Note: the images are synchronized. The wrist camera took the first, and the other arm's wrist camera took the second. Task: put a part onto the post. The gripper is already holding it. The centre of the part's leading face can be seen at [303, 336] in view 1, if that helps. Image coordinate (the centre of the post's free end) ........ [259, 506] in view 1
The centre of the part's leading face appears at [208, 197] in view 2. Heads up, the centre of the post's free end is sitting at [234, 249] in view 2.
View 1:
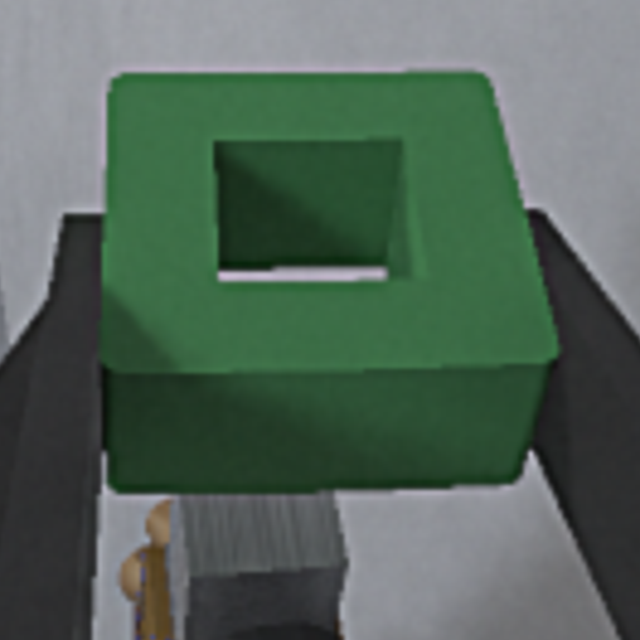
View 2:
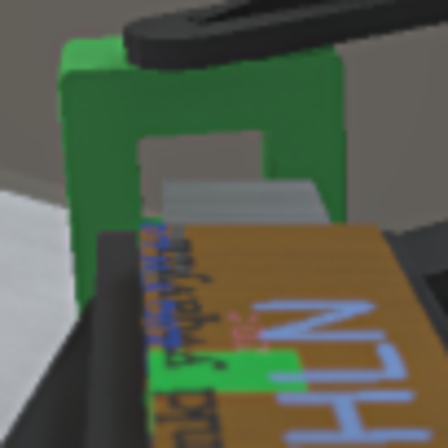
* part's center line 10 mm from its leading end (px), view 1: [312, 253]
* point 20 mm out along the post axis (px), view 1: [277, 370]
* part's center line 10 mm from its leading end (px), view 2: [202, 169]
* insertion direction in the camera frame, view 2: [-0.01, 0.19, -0.98]
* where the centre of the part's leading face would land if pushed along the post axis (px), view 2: [223, 268]
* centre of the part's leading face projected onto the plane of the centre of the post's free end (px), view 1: [280, 495]
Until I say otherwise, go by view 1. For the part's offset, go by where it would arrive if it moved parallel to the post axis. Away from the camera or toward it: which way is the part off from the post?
away
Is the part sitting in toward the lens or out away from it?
out
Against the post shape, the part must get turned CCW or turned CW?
CCW
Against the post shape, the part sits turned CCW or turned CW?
CW
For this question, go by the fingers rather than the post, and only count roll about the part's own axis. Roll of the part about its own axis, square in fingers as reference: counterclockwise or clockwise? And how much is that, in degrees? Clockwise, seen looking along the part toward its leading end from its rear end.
0 degrees
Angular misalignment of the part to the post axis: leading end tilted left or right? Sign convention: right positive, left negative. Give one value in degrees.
1
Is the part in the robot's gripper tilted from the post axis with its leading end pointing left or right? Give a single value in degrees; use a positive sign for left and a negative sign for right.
-1
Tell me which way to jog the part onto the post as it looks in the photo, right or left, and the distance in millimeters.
Left, 1.8 millimeters
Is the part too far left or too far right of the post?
right
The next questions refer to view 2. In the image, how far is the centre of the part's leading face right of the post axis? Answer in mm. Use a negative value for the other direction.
-1.6
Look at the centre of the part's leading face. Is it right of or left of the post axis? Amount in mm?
1.6 mm left
